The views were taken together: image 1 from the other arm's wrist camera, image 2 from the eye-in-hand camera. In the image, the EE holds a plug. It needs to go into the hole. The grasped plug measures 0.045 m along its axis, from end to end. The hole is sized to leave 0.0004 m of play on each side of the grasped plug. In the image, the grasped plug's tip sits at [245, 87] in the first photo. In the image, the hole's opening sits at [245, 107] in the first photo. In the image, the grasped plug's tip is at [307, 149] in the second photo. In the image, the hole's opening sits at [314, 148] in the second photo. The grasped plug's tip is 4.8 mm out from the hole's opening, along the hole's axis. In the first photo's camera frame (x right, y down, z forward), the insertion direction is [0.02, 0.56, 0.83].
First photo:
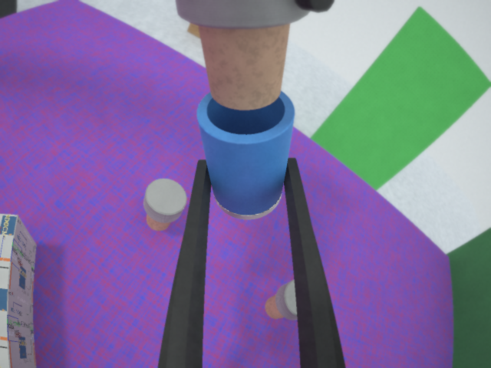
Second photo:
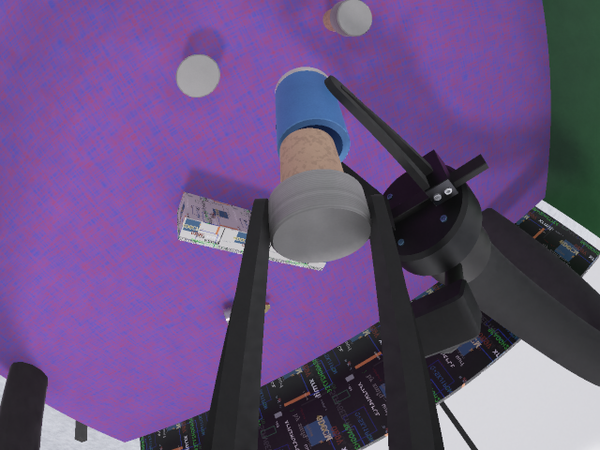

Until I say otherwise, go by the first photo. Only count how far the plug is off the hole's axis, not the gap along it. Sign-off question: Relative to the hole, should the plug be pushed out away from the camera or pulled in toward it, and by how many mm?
In toward the camera, 5 mm

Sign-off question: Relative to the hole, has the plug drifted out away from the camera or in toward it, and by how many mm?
Out away from the camera, 5 mm

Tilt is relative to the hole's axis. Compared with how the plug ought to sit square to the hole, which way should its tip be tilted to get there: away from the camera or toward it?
Toward it

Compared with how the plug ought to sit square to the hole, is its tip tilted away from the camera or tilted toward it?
Away from the camera
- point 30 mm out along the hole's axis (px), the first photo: [243, 22]
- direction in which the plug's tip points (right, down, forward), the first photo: [0.02, 0.54, 0.84]
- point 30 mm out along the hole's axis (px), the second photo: [322, 198]
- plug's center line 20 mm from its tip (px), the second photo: [313, 183]
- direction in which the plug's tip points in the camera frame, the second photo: [-0.10, -0.81, 0.57]
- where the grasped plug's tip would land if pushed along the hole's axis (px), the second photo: [306, 142]
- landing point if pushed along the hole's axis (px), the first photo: [245, 98]

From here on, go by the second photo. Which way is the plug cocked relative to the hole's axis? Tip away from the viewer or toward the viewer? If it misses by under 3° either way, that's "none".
none

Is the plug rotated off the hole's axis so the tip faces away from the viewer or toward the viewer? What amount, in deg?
1° toward
